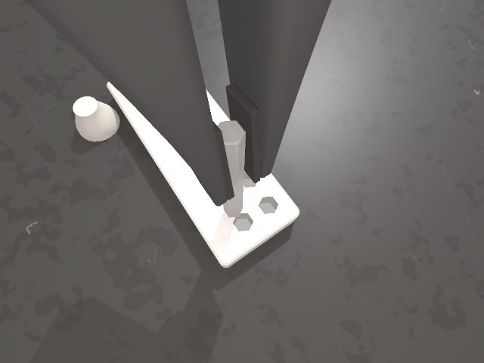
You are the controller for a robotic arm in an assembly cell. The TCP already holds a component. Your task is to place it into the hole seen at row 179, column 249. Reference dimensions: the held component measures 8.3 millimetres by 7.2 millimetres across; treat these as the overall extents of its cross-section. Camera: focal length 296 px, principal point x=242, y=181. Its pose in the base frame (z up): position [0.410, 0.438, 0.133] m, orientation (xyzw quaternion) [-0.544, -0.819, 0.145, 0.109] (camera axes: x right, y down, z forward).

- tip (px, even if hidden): x=233, y=209
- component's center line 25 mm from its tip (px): x=232, y=188
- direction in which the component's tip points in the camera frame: [-0.01, 0.40, 0.92]
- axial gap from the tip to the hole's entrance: 0.3 mm
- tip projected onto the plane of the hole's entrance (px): x=233, y=209

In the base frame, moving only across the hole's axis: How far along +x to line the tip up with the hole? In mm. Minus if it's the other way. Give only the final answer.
-16.4

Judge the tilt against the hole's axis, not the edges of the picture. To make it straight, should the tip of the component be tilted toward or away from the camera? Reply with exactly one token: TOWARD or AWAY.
AWAY

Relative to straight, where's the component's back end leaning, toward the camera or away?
It's leaning away from the camera.

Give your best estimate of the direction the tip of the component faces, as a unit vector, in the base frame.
[0.04, 0.03, -1.00]

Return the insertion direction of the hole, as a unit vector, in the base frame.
[0.00, 0.00, -1.00]

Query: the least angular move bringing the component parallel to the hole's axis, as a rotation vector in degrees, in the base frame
[-2, 2, 0]

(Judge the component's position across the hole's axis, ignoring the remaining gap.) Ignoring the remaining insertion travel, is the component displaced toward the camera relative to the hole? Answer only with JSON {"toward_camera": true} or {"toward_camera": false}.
{"toward_camera": true}

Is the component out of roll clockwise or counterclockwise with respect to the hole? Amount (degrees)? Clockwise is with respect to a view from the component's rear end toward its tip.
0 degrees
